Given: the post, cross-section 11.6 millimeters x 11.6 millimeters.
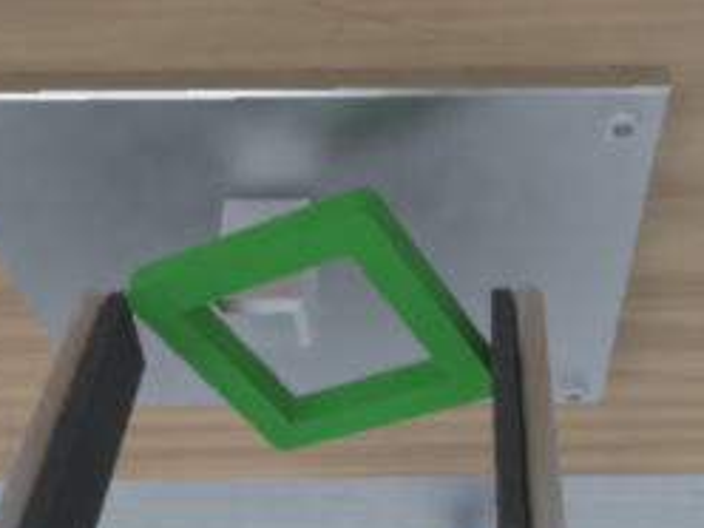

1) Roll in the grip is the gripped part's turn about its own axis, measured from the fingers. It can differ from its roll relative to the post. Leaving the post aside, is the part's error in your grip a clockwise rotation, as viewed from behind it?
No
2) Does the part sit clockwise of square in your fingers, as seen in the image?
No
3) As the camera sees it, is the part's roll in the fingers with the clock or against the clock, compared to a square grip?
against the clock
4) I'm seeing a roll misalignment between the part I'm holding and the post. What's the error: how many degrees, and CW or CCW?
27° CCW
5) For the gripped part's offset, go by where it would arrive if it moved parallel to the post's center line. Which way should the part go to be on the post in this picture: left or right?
left
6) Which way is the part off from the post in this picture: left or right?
right
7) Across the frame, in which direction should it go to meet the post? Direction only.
left
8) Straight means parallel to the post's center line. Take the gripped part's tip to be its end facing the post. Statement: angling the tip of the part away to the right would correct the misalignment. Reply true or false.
false
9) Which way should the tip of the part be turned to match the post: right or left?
Left
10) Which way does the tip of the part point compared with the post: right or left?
Right
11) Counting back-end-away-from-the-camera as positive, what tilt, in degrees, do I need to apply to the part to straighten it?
10 degrees
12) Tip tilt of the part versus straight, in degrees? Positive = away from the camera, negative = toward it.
+10°
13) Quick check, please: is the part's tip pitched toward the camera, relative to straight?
No
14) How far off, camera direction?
11.2 mm too close to the camera.
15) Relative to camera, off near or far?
Near
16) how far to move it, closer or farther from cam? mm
farther, 11.2 mm
